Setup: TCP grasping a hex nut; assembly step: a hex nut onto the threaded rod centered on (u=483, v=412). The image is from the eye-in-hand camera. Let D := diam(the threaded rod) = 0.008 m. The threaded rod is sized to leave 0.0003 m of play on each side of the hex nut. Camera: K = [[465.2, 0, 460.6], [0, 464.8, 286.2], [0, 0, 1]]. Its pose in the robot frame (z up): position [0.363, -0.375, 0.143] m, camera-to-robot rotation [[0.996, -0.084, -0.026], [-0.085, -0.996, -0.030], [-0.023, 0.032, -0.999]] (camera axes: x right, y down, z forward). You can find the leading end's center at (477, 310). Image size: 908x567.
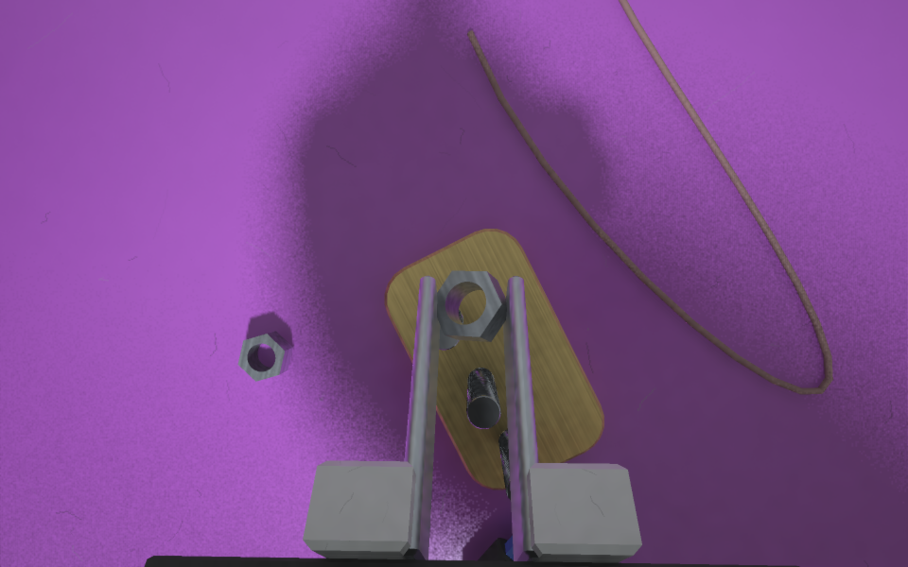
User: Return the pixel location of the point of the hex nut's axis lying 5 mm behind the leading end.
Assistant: (468, 304)

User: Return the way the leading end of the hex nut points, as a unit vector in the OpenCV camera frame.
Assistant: [0.38, 0.25, 0.89]

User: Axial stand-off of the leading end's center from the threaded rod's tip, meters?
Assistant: 0.0096 m

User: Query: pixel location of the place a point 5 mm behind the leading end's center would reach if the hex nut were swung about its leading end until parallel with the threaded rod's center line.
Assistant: (478, 312)

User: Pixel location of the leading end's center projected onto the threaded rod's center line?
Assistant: (484, 426)

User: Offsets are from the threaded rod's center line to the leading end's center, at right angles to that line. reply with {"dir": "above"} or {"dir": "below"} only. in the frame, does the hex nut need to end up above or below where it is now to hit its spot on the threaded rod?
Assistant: {"dir": "below"}

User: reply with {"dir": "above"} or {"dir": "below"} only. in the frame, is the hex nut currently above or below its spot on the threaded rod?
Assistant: {"dir": "above"}

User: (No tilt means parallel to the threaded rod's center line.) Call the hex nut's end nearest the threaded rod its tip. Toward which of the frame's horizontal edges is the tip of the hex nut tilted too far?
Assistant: Toward the bottom edge

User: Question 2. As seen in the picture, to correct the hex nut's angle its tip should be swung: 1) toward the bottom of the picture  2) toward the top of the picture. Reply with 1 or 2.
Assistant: 2

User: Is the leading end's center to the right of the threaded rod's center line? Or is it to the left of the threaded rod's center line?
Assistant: Left

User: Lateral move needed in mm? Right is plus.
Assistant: 1.5 mm

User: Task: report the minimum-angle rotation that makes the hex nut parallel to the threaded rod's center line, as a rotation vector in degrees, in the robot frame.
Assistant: [18, 20, 0]

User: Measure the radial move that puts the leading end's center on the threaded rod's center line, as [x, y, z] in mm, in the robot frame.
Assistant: [-0.5, -24.2, 0.0]

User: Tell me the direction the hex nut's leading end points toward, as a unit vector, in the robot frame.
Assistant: [0.34, -0.31, -0.89]

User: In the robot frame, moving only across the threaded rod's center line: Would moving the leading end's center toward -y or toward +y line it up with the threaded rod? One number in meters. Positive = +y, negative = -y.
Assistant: -0.0242

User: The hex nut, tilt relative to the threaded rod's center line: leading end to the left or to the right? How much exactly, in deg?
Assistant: Right, 21.3 degrees

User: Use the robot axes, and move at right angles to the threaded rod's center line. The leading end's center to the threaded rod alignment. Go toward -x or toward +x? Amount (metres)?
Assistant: -x, 0.0005 m
